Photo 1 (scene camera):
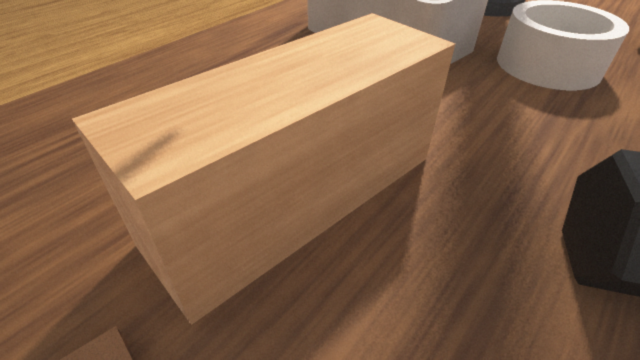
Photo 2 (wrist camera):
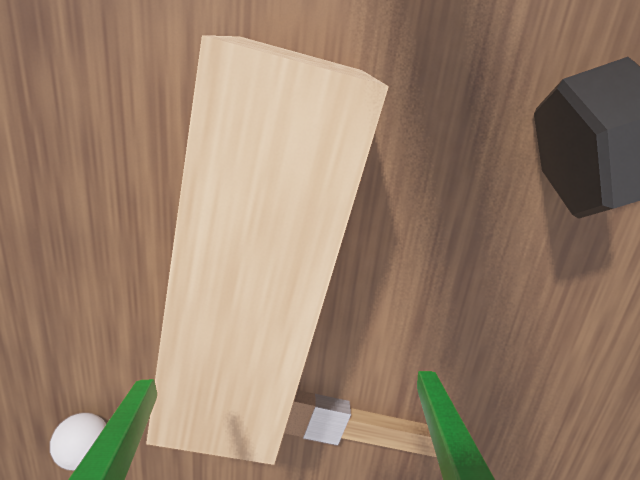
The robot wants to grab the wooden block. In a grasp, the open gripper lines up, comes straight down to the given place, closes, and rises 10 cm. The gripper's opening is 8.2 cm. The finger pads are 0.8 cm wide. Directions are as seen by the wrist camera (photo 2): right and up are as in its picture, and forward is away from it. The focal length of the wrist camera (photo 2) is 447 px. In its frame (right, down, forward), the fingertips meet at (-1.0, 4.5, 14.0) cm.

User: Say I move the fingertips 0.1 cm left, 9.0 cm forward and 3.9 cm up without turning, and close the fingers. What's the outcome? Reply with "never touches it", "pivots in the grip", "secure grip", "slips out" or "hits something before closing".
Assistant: hits something before closing

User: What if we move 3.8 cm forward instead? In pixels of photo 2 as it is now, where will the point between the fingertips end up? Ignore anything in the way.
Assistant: (294, 352)

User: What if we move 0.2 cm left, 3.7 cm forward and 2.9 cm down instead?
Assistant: (290, 427)

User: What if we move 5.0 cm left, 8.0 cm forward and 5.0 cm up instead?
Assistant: (197, 229)

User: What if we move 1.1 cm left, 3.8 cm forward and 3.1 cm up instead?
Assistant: (266, 274)
